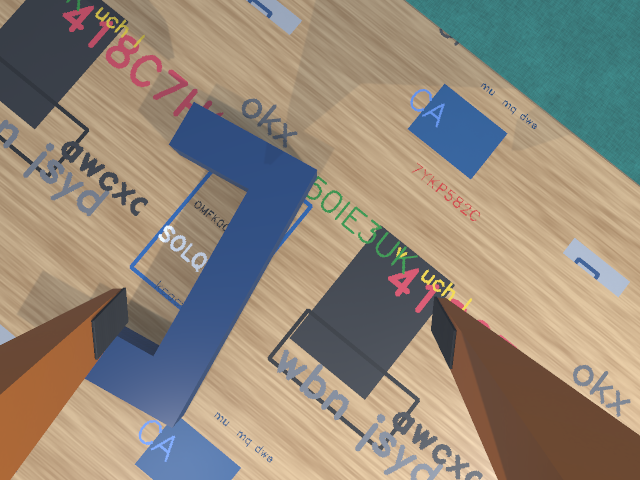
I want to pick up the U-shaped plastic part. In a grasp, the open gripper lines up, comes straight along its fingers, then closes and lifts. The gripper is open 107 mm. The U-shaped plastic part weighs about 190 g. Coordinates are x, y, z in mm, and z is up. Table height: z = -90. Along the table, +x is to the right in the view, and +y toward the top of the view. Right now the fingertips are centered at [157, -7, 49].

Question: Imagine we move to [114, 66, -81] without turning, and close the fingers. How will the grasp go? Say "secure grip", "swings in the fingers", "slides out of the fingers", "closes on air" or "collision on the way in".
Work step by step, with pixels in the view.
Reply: Open fingertips: [134, 170] and [310, 176]
Their height above the table: 9 mm
Way in: a finger hits the U-shaped plastic part at [311, 180].
Answer: collision on the way in

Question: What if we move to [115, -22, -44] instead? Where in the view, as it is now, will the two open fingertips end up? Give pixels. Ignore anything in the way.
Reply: [109, 321] and [312, 327]

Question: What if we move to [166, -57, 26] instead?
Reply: [167, 428] and [442, 435]
